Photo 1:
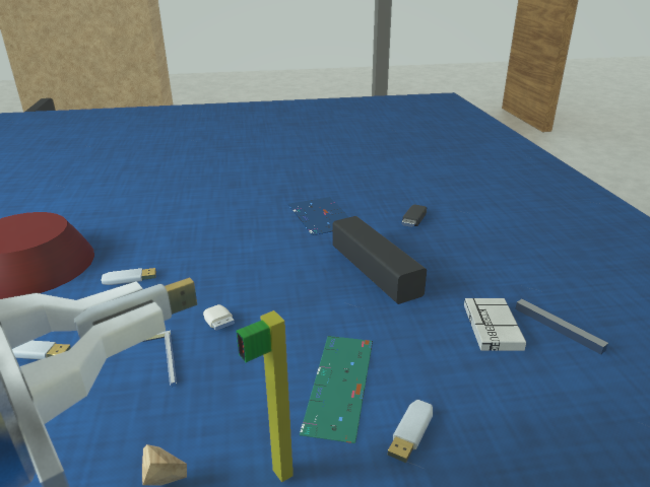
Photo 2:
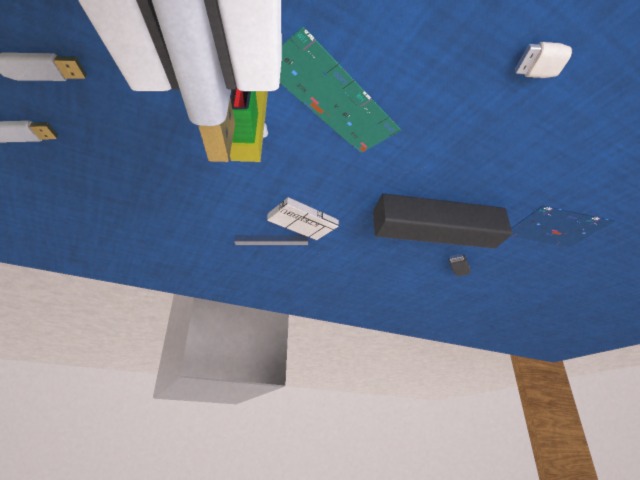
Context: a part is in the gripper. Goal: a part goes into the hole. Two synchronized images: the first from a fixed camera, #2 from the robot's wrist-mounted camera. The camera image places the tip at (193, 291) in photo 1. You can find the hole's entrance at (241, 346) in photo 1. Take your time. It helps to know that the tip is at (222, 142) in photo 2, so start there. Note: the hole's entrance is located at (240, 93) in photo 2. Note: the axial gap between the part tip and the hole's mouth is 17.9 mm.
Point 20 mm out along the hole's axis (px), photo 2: (230, 33)
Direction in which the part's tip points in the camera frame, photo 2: [-0.05, 0.51, 0.86]
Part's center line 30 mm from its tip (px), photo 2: (191, 10)
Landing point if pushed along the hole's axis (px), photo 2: (233, 189)
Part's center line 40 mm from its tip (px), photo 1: (97, 325)

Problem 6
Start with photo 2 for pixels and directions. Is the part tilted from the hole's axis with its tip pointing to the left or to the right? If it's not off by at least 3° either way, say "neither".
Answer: neither
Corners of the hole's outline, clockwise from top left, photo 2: (234, 80), (249, 81), (245, 107), (230, 107)
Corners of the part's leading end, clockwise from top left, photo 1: (190, 277), (194, 281), (197, 305), (193, 300)
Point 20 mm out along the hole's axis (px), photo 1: (201, 363)
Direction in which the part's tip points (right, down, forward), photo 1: [0.82, -0.29, 0.50]

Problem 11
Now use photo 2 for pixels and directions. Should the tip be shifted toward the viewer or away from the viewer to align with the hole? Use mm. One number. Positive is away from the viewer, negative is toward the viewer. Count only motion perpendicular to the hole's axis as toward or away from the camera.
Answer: +37

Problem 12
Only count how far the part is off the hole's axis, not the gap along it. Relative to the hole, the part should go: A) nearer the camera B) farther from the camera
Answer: B
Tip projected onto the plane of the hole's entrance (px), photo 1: (231, 277)
